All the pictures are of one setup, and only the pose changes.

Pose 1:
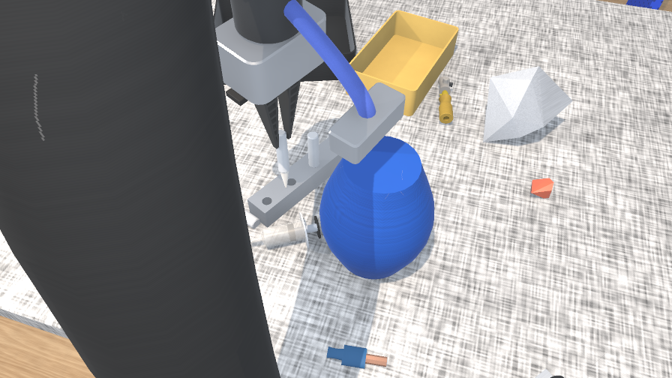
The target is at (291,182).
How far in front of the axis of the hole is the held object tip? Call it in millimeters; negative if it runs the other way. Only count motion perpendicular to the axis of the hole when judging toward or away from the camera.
7
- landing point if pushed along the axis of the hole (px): (286,187)

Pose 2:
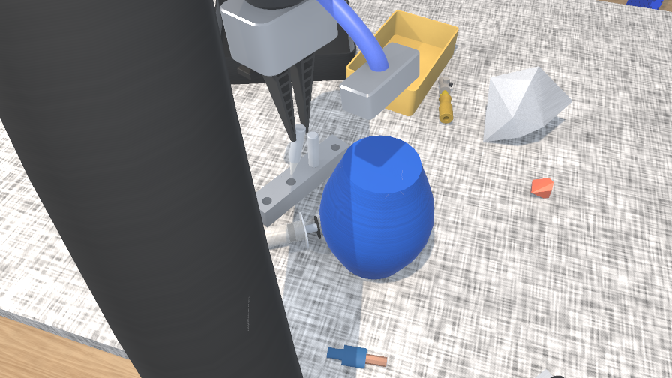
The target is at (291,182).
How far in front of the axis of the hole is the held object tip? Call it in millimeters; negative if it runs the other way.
2
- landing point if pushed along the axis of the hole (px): (292,183)

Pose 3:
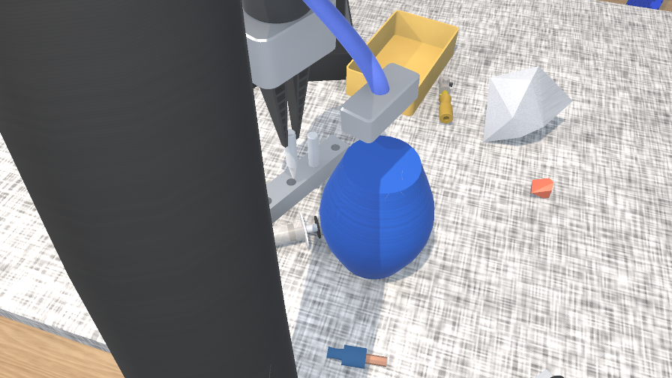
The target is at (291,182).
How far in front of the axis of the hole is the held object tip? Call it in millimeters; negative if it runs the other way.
5
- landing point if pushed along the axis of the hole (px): (294,184)

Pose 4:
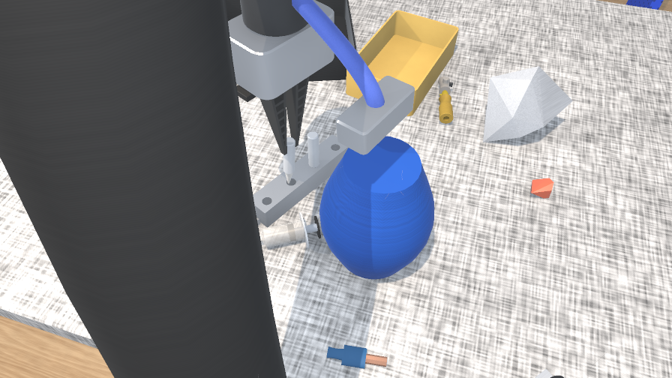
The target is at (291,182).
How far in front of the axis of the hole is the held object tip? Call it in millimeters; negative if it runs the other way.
1
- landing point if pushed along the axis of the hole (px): (288,182)

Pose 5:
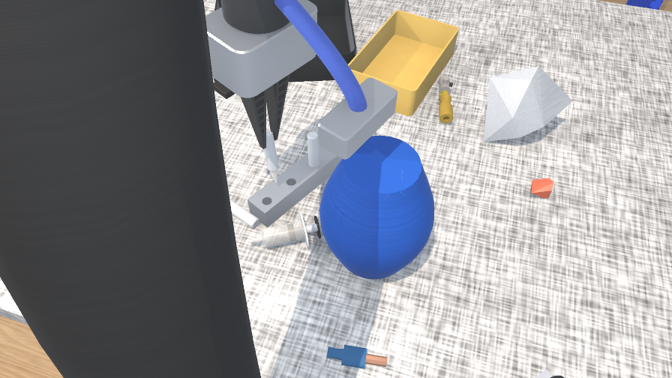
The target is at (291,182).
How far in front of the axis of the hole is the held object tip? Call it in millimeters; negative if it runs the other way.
6
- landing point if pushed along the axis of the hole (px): (277,187)

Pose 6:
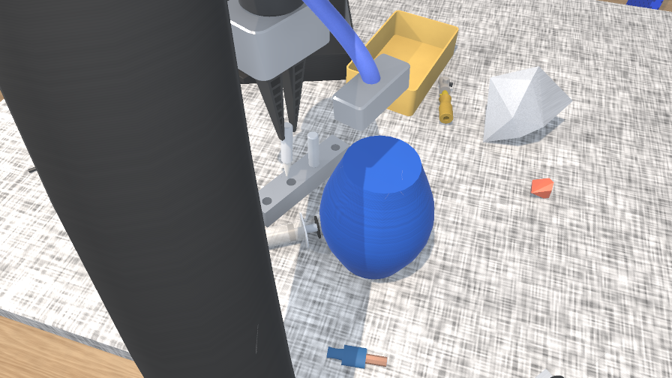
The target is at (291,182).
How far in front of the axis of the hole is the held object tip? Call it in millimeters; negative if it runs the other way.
-3
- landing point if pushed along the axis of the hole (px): (287,180)

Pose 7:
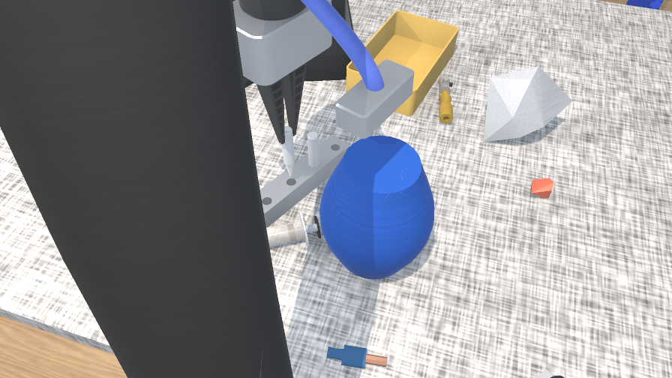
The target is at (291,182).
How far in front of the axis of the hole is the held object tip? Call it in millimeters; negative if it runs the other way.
0
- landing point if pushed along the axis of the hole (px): (291,182)

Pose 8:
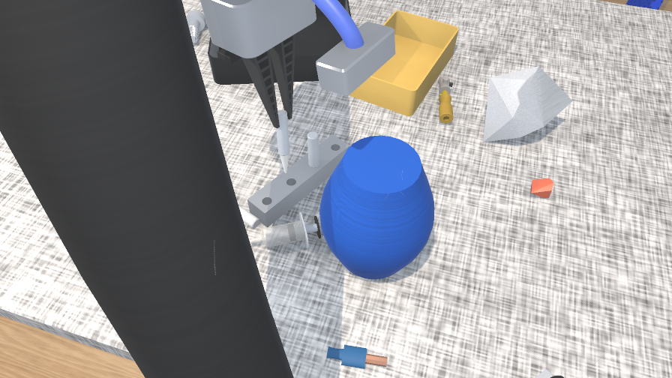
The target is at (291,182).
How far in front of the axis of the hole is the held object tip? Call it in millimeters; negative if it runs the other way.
5
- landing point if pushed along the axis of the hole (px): (287,185)
